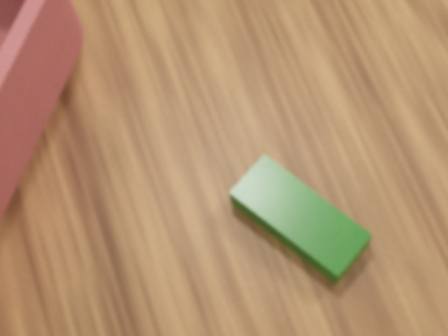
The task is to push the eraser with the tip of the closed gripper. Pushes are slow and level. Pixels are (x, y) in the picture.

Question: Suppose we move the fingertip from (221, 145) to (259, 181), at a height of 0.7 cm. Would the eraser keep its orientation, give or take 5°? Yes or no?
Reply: Yes
